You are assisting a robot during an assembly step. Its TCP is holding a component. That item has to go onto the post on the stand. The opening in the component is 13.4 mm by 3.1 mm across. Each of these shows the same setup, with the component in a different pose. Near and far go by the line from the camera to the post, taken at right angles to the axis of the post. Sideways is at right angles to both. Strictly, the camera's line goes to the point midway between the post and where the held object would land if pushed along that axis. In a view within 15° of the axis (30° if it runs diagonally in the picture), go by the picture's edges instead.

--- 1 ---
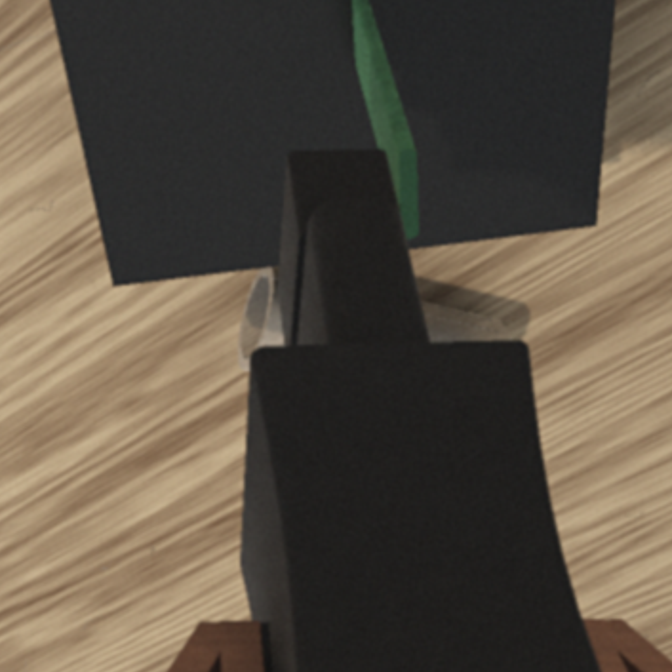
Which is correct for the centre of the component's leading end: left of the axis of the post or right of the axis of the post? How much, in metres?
left, 0.0097 m

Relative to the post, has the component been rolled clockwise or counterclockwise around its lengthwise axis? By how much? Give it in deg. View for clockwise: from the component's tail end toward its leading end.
clockwise, 8°

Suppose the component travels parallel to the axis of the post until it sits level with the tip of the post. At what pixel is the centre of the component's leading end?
(324, 201)

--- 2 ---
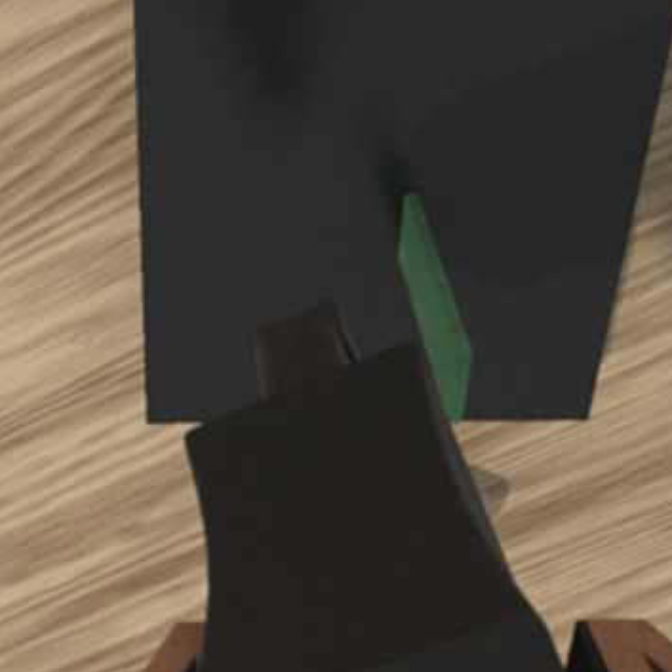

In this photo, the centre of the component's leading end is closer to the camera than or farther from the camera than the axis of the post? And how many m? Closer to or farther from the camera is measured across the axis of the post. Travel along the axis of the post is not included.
closer, 0.0109 m

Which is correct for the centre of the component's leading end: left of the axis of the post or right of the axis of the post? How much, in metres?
left, 0.0167 m

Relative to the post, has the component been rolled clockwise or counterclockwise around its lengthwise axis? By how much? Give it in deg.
counterclockwise, 24°

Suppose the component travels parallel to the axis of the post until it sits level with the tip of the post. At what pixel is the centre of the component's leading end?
(319, 351)

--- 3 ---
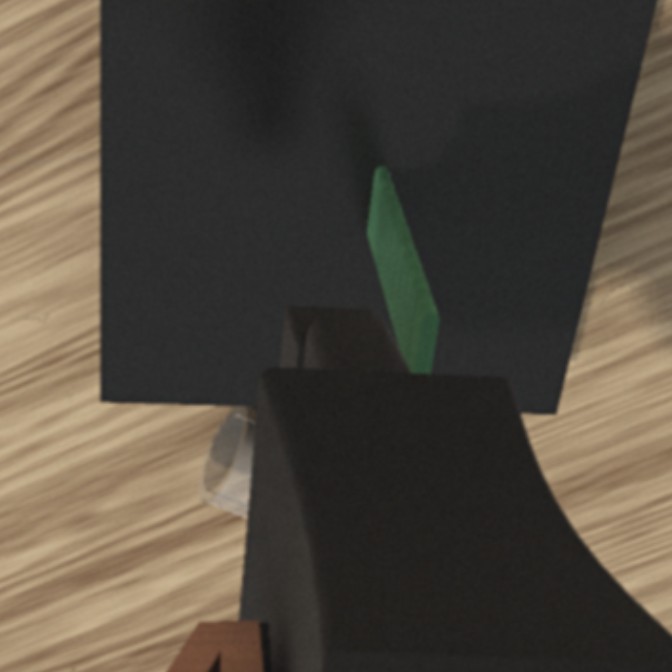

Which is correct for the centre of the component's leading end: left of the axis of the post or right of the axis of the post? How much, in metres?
left, 0.0136 m

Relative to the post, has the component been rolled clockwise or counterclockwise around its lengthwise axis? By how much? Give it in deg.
clockwise, 1°

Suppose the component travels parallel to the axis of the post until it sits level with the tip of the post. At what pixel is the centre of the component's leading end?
(318, 368)

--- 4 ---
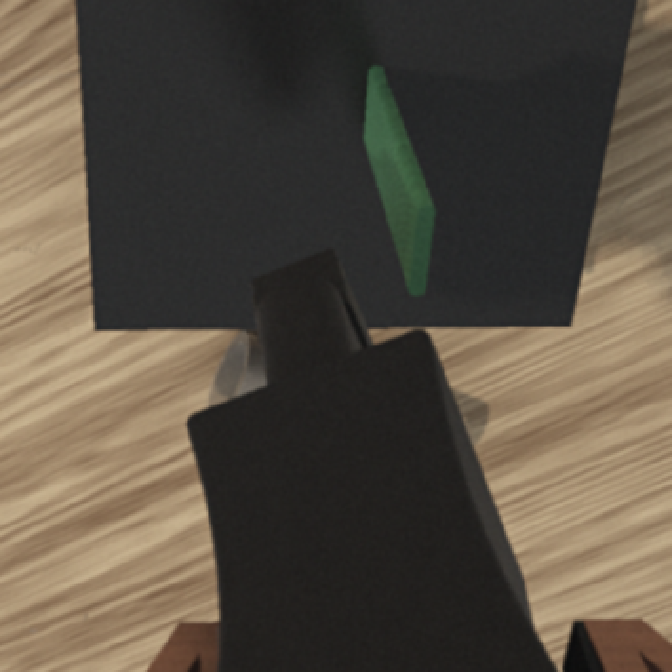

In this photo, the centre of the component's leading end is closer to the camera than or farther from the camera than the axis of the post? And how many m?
farther, 0.0063 m

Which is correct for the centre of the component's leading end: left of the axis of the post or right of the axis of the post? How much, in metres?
left, 0.0140 m

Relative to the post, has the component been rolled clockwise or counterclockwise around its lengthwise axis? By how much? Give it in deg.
counterclockwise, 23°

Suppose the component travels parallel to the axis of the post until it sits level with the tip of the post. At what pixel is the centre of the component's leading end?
(319, 322)

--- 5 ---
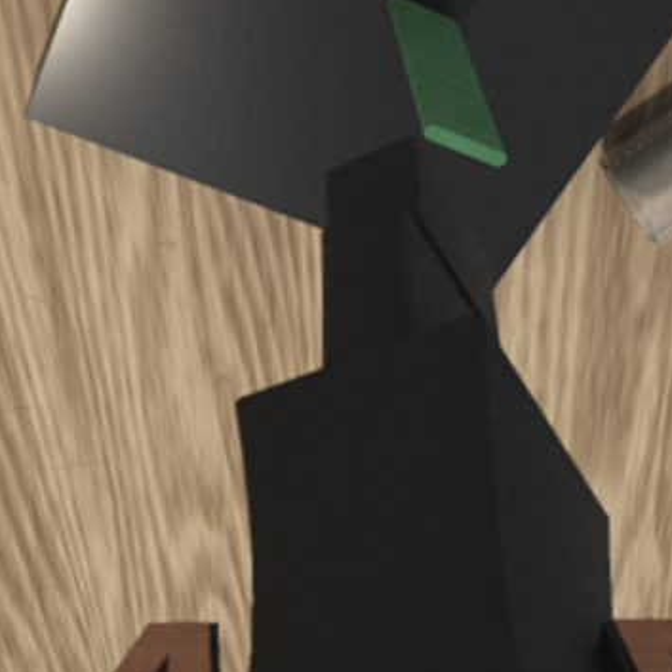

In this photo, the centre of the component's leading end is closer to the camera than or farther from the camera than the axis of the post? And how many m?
closer, 0.0105 m

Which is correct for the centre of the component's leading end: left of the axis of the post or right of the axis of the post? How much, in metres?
left, 0.0089 m

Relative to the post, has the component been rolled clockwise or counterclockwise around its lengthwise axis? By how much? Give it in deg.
clockwise, 35°

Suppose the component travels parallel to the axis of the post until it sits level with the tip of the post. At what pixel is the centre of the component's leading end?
(382, 100)
